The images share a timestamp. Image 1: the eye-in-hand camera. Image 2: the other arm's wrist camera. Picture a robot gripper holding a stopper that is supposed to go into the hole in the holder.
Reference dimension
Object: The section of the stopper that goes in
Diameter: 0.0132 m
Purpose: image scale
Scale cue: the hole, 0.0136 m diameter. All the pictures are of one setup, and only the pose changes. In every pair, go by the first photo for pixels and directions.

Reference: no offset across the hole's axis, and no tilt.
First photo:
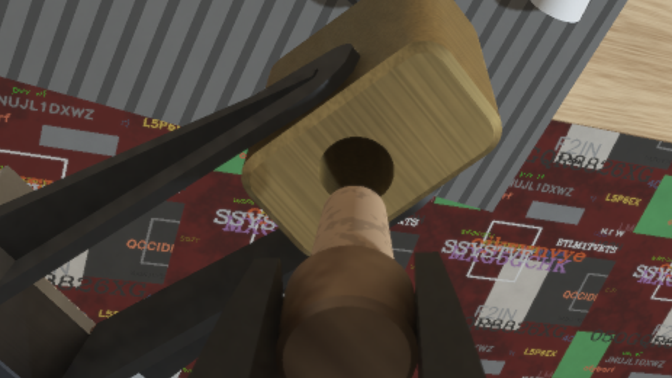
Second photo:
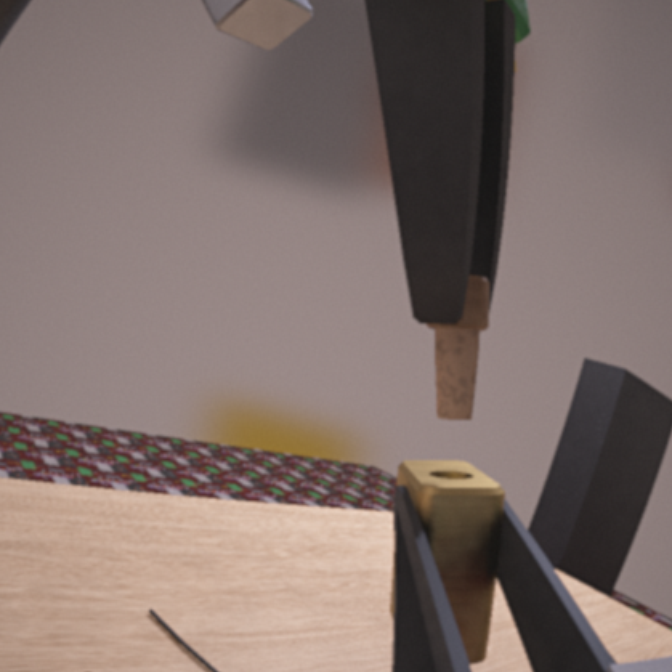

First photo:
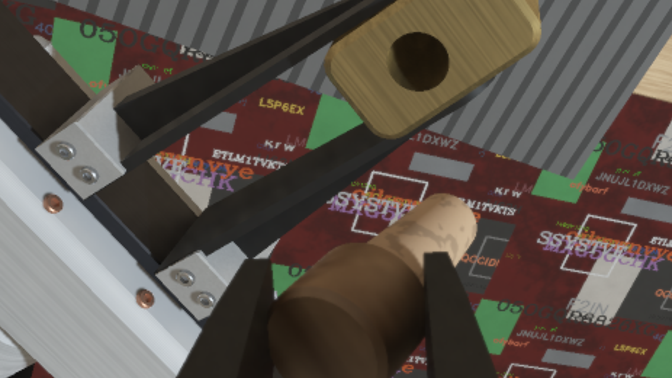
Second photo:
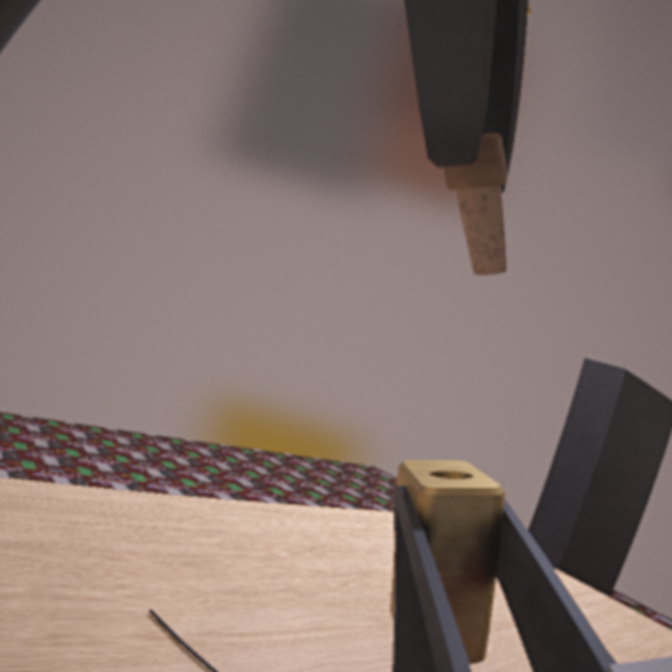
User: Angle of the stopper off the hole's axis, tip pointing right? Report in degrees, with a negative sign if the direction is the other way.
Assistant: 20.4
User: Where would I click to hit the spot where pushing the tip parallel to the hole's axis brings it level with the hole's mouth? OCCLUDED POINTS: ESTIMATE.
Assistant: (462, 92)
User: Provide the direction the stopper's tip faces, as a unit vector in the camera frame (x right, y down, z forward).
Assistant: [0.35, -0.35, 0.87]
